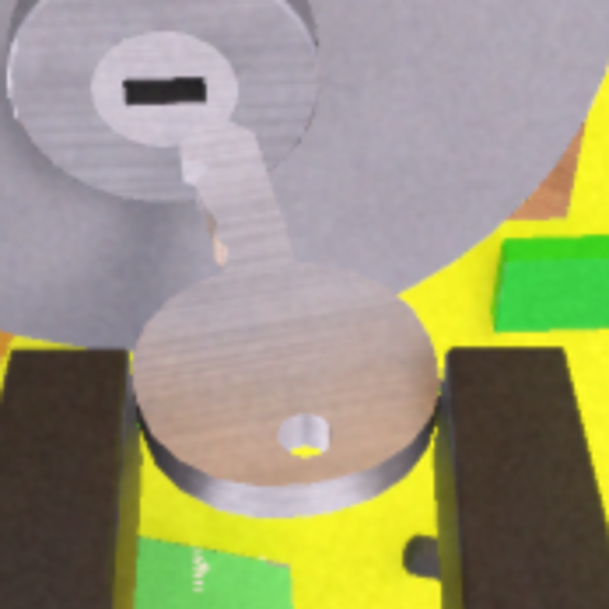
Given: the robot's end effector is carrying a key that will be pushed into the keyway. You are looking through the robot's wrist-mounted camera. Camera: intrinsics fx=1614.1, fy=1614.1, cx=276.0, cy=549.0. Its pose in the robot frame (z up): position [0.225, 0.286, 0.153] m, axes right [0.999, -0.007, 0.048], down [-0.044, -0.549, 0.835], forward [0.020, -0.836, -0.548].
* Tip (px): (209, 129)
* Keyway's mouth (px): (164, 91)
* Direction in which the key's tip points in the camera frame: [-0.21, -0.77, 0.60]
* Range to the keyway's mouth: 14.8 cm
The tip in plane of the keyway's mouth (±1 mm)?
No
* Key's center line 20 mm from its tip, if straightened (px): (215, 303)
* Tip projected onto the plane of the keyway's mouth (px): (207, 92)
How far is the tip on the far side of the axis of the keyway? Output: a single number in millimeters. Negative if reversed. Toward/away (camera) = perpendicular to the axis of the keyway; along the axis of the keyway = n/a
0.3
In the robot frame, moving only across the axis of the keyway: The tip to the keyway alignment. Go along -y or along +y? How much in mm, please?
0.4 mm +y
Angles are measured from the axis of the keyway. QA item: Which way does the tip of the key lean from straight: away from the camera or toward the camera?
The tip leans 4° away from the camera.
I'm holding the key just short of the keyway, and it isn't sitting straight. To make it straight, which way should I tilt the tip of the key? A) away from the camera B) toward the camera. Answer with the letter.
B
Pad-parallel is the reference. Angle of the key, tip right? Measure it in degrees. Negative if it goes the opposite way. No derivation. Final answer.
-12
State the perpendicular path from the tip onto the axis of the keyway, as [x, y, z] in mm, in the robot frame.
[-3.8, 0.4, 0.0]
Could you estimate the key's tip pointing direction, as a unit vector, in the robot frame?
[-0.17, -0.07, -0.98]
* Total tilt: 10 degrees
